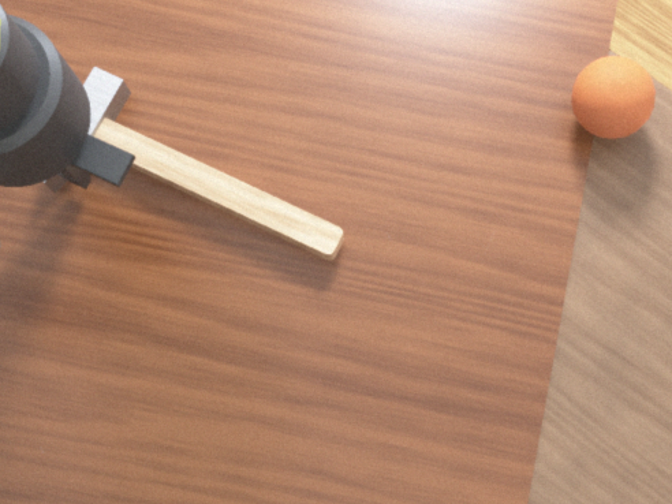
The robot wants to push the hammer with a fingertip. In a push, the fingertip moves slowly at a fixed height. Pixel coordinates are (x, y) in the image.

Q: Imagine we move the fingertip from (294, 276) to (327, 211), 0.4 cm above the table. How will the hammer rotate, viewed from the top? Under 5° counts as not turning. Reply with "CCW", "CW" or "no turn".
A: CCW
